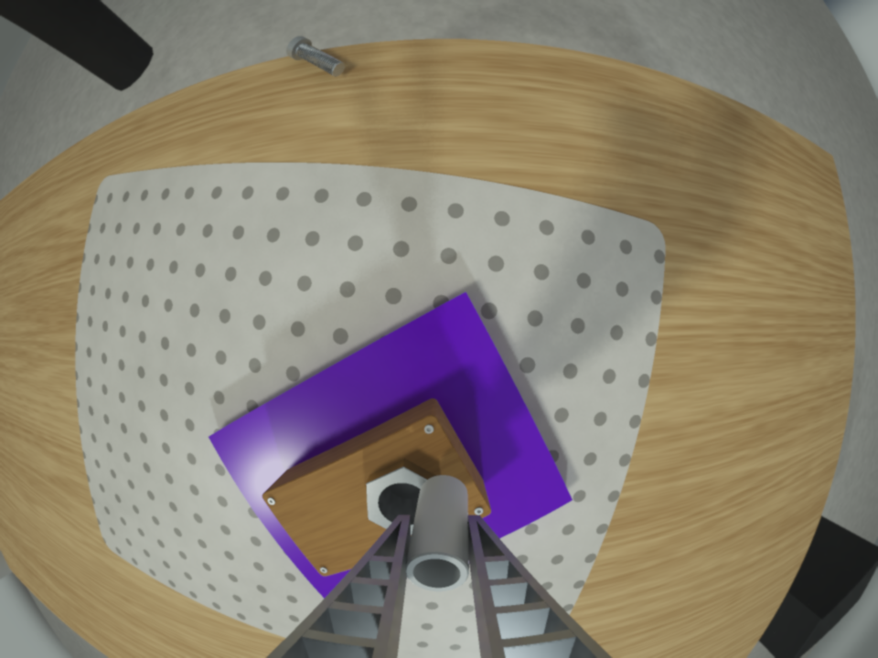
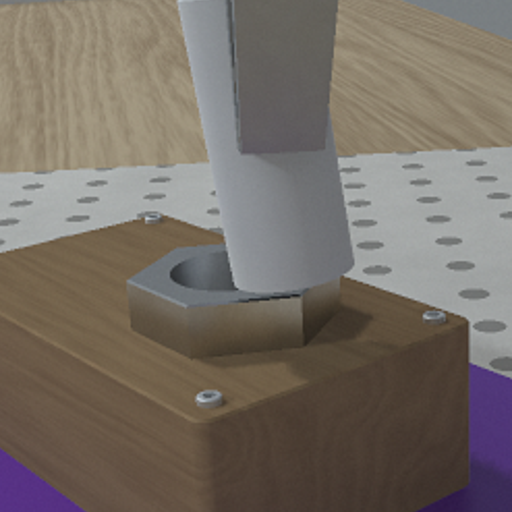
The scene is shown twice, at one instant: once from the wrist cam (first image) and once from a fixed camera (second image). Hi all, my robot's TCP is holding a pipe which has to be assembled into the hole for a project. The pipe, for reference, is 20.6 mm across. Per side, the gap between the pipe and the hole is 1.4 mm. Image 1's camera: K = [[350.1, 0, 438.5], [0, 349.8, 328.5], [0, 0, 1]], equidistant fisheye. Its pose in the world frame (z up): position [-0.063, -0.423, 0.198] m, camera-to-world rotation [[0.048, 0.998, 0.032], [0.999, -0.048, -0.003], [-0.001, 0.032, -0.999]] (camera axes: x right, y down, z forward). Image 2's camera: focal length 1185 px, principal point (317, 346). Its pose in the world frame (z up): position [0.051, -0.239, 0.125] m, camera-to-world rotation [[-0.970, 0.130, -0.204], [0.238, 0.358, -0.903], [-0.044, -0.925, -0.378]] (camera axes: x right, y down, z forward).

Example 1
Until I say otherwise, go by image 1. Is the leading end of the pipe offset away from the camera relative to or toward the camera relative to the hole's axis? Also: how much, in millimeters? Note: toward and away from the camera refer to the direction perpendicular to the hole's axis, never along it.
toward, 9.8 mm

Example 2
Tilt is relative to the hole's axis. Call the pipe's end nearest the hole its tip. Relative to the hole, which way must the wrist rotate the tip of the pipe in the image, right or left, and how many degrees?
Left, 3 degrees

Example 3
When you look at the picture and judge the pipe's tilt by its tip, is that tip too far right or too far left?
The tip is too far right.

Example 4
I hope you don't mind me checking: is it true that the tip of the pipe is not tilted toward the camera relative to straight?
No

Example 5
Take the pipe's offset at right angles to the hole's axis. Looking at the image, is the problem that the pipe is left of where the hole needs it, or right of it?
It's right of it.

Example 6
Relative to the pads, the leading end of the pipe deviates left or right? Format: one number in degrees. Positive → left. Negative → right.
-3
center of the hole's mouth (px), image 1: (403, 504)
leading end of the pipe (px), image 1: (443, 494)
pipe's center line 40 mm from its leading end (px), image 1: (438, 559)
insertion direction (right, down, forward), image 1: [0.00, -0.03, 1.00]
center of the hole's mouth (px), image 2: (233, 269)
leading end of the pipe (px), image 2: (294, 272)
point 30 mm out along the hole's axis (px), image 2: (221, 104)
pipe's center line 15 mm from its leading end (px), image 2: (278, 185)
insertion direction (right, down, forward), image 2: [0.04, 0.92, 0.38]
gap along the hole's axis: 4.4 mm
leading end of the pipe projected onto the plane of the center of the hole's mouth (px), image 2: (295, 297)
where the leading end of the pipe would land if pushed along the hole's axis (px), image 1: (443, 490)

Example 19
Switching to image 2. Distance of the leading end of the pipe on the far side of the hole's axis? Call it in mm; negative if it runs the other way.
-16.8

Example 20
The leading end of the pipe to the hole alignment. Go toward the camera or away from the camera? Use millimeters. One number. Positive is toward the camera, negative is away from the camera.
-16.8
